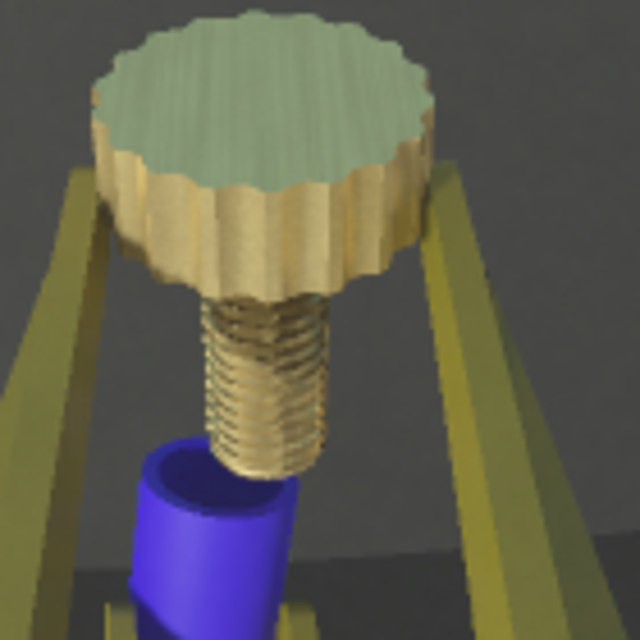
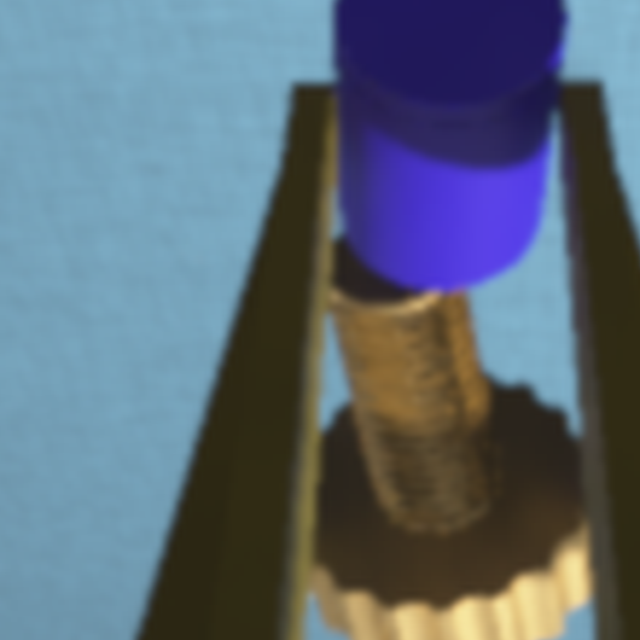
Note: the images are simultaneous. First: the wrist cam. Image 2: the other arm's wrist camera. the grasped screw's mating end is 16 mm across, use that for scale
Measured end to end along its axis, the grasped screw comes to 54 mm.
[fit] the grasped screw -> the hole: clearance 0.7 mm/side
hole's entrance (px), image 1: (220, 475)
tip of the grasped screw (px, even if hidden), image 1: (268, 439)
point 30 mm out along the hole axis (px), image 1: (245, 278)
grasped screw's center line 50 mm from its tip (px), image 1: (263, 126)
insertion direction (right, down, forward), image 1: [-0.11, 0.96, 0.24]
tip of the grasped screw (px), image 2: (389, 257)
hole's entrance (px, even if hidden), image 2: (441, 201)
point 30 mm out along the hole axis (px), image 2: (434, 336)
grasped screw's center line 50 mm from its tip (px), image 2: (448, 531)
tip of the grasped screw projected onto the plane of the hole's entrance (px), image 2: (389, 220)
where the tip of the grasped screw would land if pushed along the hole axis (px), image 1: (261, 486)

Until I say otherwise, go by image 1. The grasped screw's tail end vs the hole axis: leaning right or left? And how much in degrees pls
left, 6 deg

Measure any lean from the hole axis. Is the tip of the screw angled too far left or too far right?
Too far right

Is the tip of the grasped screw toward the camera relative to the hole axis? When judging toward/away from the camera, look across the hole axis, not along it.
yes

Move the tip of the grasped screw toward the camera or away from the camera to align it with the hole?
away

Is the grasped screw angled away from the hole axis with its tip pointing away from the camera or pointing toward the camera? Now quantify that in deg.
away, 16 deg

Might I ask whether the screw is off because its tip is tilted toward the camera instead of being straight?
No

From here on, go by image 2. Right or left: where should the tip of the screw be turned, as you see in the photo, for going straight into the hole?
right

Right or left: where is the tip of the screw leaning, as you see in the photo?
left

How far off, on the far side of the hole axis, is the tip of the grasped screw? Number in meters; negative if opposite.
-0.0026

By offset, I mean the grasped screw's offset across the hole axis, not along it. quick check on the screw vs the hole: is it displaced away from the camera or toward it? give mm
toward the camera, 2.6 mm
